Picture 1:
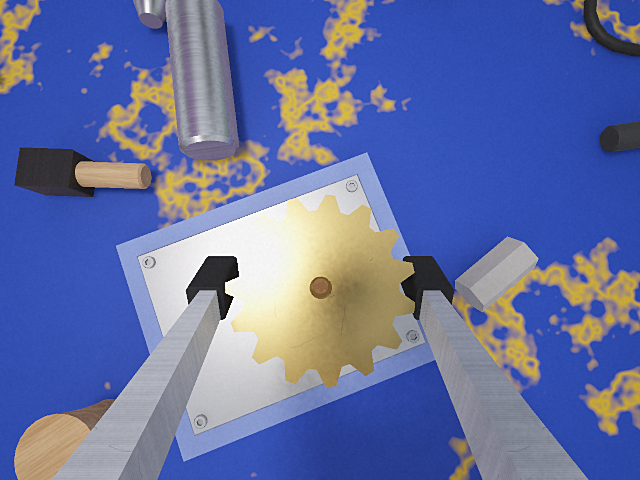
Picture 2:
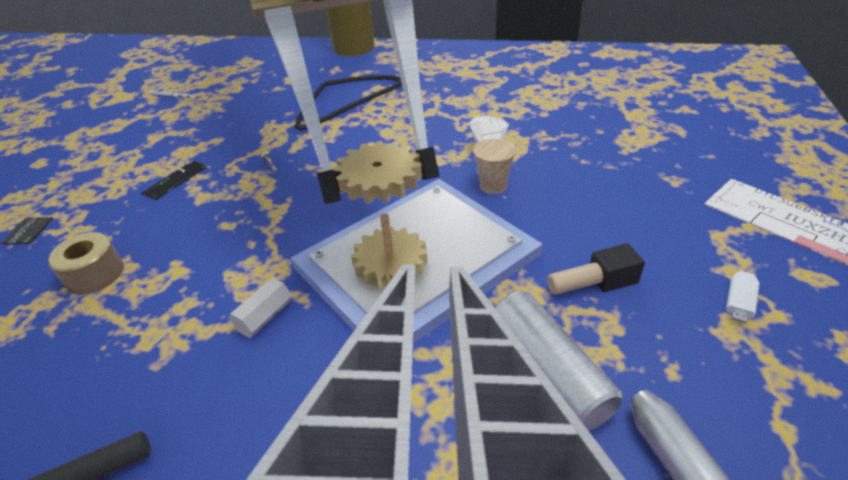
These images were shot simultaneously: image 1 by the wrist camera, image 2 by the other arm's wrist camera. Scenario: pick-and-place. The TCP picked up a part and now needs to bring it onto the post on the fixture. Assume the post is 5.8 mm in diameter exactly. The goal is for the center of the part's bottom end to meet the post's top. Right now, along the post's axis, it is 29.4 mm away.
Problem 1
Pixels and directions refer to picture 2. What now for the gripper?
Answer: It's lined up and straight, so slide it straight on.
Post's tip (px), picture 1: [320, 285]
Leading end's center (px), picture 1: [320, 287]
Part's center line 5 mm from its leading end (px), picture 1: [320, 287]
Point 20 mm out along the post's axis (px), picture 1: [320, 286]
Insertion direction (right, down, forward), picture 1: [0.00, 0.12, 0.99]
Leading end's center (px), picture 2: [379, 177]
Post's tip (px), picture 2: [384, 216]
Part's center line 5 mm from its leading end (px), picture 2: [378, 170]
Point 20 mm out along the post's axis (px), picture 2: [380, 190]
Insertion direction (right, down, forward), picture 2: [0.06, 0.74, 0.66]
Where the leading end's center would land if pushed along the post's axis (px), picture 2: [384, 216]
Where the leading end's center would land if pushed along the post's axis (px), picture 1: [320, 286]
